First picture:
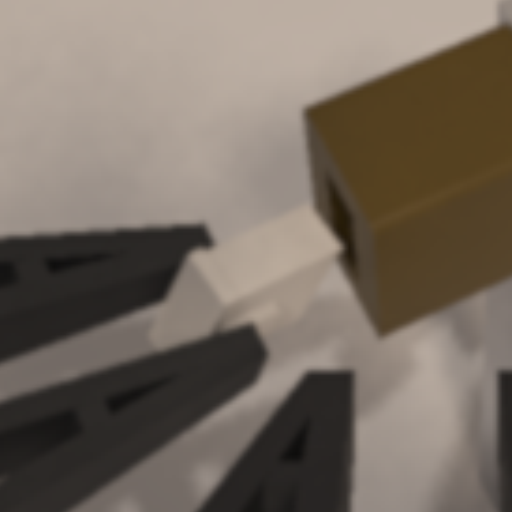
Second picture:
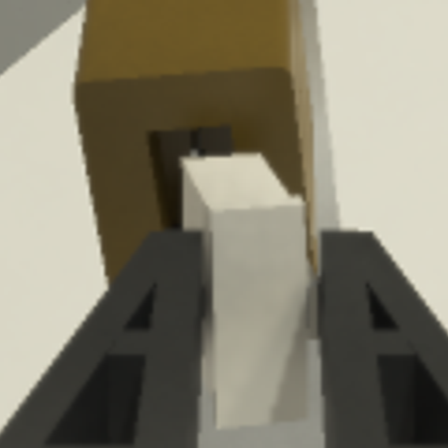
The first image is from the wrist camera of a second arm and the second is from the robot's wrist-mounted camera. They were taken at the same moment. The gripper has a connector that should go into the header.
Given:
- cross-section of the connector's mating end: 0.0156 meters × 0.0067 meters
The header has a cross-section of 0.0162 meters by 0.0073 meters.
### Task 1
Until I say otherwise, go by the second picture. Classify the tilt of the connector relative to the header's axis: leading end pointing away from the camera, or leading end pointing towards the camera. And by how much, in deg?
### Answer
Away, 23°
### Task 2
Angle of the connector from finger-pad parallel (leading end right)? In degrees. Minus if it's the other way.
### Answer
-11
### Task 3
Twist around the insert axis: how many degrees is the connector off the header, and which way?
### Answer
7°, clockwise
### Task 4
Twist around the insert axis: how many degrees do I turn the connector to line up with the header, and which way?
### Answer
7°, counterclockwise
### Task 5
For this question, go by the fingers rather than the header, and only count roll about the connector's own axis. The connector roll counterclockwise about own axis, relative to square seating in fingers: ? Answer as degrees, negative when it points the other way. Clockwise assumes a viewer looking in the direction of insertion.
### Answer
1
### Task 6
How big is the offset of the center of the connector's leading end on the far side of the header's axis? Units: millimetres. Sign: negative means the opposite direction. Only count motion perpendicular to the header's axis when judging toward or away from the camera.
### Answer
-0.3
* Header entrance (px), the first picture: (342, 227)
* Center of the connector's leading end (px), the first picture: (305, 261)
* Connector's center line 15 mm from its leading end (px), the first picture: (204, 311)
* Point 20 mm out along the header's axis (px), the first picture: (186, 296)
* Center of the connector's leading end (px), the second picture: (222, 244)
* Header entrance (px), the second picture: (199, 202)
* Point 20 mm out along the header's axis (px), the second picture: (191, 366)
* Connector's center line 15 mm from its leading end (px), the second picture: (254, 304)
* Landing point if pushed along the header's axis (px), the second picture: (223, 200)
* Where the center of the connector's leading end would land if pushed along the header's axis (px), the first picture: (350, 241)
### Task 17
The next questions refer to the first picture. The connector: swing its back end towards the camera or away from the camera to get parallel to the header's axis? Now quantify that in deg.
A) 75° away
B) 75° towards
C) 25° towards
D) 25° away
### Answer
D
